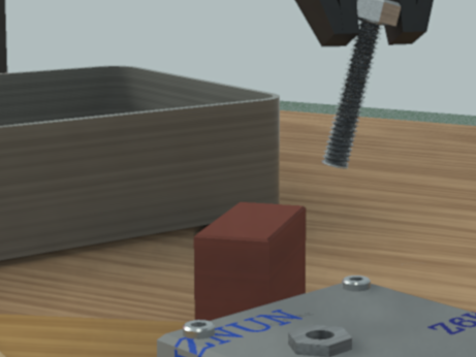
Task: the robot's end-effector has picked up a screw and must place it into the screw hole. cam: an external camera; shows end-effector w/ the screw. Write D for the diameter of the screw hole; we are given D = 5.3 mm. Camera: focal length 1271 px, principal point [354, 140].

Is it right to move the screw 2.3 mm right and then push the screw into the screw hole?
Not yet. That move goes the wrong way. Swing the screw's top 14° left and 5° toward the camera, pivoting on its tip. Move the screw 2.3 mm left. Then guide it straight in.
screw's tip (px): [334, 165]
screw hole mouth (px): [319, 334]
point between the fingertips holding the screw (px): [374, 39]
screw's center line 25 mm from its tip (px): [369, 28]
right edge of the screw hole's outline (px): [334, 334]
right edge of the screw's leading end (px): [347, 169]
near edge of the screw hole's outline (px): [319, 339]
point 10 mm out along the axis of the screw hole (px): [320, 281]
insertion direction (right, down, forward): [-0.01, 0.98, 0.18]
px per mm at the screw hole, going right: 5.5
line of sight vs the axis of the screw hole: 71°
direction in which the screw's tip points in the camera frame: [-0.25, 0.97, 0.08]
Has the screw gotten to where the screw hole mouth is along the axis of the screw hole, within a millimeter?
no
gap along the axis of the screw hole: 31.2 mm
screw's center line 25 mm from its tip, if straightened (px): [335, 24]
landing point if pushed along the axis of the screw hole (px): [332, 335]
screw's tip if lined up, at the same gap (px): [321, 165]
